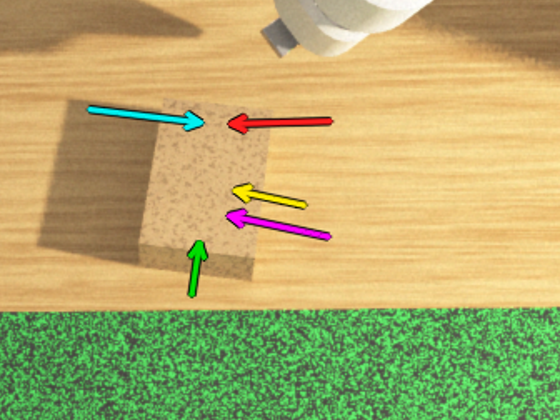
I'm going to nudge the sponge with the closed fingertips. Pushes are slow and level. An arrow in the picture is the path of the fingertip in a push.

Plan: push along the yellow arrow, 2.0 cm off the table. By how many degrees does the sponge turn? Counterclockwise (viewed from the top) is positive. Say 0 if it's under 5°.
0
